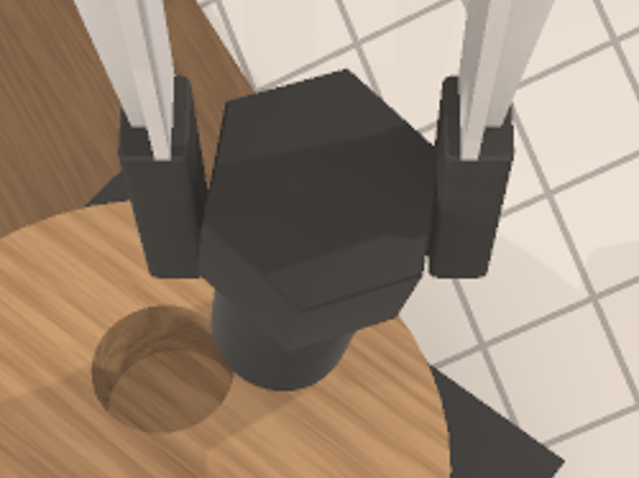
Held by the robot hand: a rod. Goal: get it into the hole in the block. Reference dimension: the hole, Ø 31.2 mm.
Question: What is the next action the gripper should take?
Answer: Swing the rod's back end 5.9° to the left and 14.2° further from the camera, pivoting on its tip. Shift the rod 26.7 mm to the left and 2.1 mm nearer to the camera. Then guide it straight in.
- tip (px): [280, 322]
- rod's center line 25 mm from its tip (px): [294, 282]
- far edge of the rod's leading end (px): [270, 255]
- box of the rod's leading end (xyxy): [210, 255, 349, 391]
